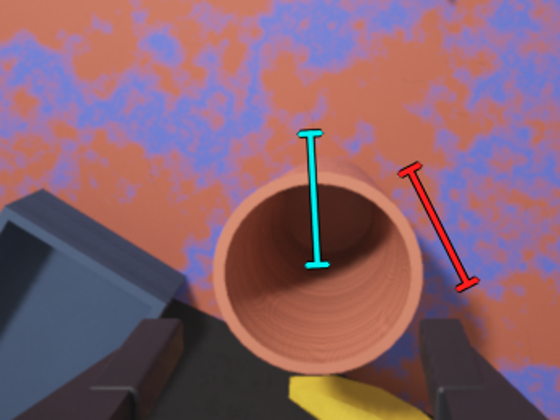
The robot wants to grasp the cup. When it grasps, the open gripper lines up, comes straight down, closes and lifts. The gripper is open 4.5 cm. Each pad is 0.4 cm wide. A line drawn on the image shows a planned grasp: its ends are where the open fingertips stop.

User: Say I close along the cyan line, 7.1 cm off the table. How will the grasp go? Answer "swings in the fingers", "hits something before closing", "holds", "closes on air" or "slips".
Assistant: holds
